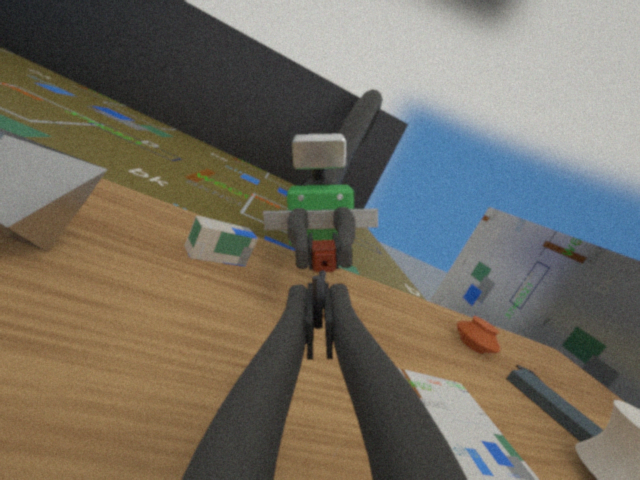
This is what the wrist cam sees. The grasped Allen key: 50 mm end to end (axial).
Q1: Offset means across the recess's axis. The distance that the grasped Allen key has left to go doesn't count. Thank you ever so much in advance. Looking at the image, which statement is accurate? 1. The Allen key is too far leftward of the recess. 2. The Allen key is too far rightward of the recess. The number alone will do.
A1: 1

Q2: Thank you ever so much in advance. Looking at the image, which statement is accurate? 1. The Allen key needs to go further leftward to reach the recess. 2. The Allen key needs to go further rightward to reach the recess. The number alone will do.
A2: 2

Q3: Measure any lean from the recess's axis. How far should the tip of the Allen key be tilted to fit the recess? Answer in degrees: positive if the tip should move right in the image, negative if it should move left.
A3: -3°
